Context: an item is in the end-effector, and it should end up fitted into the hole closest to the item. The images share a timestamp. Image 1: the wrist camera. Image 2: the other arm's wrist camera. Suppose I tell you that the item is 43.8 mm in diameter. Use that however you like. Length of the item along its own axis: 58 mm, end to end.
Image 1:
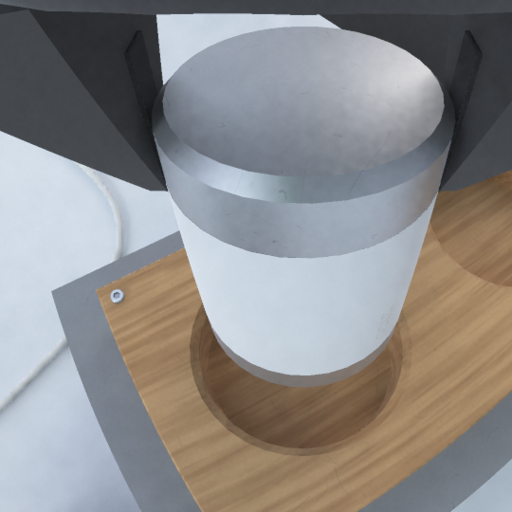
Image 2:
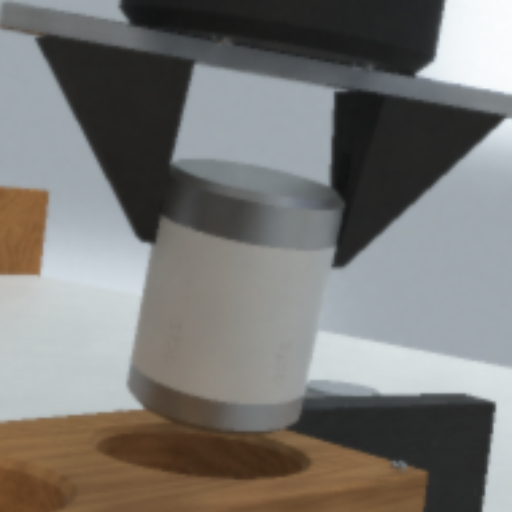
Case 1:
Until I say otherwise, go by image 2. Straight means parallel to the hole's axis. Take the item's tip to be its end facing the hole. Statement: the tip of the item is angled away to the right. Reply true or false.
false
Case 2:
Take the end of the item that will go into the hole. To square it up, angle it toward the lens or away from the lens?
Toward the lens
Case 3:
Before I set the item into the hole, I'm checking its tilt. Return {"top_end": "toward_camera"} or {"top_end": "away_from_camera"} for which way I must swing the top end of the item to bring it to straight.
{"top_end": "away_from_camera"}
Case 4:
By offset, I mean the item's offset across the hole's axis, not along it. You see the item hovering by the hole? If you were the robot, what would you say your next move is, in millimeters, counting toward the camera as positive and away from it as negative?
-6.3 mm
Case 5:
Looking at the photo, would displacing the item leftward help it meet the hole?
Yes
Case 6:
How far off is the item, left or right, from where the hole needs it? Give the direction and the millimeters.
1.6 mm right
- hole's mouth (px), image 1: (301, 344)
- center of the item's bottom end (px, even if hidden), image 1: (303, 302)
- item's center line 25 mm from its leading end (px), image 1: (303, 234)
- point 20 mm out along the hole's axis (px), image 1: (304, 318)
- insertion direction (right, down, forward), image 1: [-0.03, 0.62, 0.78]
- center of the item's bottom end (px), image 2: (212, 403)
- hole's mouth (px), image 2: (200, 448)
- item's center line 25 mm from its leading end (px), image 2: (231, 308)
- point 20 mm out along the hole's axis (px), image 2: (209, 371)
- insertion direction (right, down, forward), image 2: [-0.12, 0.99, 0.06]
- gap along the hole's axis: 13.1 mm
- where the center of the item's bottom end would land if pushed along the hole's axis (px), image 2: (206, 455)
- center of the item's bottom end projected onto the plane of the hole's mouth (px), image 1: (301, 321)
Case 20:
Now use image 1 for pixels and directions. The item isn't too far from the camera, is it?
Yes, it is.
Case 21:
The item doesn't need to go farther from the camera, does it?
No, it doesn't.
